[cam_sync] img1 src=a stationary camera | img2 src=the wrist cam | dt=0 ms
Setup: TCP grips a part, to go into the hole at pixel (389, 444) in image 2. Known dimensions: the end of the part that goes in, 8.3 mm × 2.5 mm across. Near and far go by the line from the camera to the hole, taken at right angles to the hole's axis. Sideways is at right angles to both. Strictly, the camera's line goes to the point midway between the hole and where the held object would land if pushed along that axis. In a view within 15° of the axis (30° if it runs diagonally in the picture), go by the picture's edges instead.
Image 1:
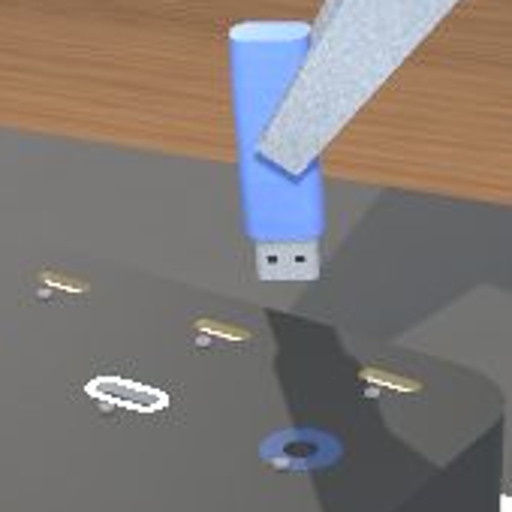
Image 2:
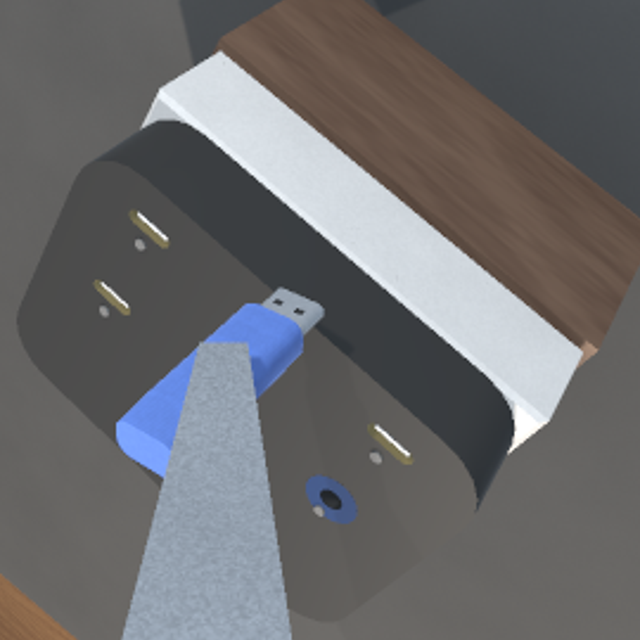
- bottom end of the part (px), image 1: (288, 277)
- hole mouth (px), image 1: (390, 380)
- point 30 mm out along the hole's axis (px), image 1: (393, 159)
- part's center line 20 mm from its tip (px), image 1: (278, 138)
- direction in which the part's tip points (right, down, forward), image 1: [0.04, 0.86, 0.51]
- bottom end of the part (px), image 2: (301, 301)
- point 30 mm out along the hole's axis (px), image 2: (291, 591)
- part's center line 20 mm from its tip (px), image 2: (218, 380)
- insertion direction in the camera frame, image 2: [0.54, -0.41, 0.74]
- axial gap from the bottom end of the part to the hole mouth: 2.4 mm
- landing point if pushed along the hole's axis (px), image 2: (309, 292)
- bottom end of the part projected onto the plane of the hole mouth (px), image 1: (289, 293)

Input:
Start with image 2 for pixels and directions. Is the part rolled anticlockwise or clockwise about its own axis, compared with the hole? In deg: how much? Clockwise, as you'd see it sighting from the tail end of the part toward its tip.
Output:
27.6° anticlockwise

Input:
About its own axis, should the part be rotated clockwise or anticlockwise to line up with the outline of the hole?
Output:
clockwise

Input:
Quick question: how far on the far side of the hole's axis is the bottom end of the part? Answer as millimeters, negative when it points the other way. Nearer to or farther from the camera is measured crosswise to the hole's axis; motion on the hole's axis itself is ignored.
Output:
-14.5

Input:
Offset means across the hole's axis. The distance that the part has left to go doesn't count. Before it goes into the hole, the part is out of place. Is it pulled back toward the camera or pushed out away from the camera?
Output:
Pulled back

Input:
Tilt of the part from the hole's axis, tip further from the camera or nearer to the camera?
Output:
nearer

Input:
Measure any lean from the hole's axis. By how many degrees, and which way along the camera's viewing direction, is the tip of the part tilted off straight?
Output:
2.5° toward the camera

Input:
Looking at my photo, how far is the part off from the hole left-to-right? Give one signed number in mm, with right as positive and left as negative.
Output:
-23.2 mm

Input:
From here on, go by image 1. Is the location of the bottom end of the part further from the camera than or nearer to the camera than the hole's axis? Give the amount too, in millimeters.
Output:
24.1 mm further
